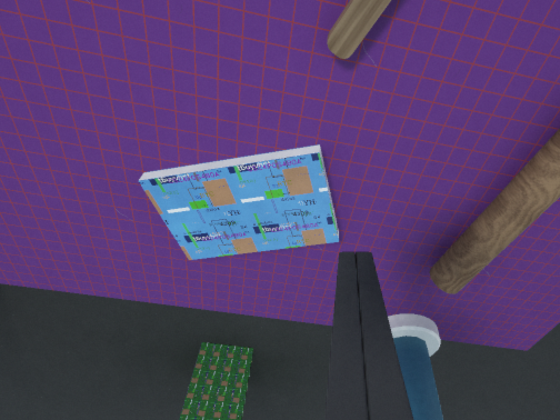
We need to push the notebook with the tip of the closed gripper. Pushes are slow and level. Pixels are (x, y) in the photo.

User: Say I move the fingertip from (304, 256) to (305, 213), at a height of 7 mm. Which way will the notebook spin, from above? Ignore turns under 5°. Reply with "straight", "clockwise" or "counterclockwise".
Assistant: counterclockwise
